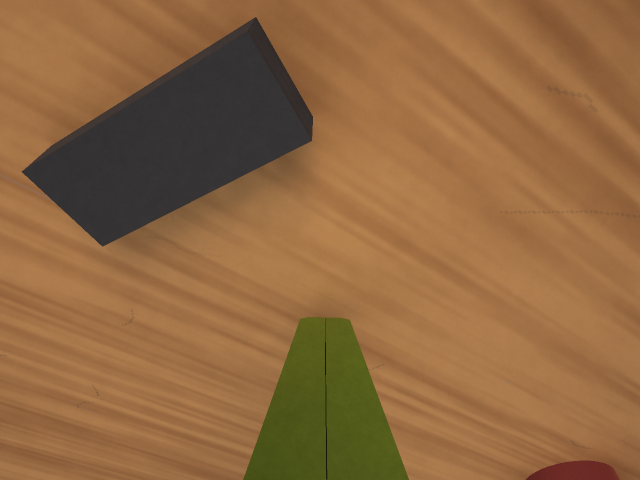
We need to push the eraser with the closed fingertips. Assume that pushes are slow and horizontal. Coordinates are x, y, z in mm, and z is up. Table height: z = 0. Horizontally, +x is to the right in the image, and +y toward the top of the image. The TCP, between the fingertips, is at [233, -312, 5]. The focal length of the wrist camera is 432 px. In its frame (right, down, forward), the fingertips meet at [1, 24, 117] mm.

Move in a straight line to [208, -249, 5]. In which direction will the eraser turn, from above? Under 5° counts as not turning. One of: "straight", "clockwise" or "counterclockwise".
counterclockwise
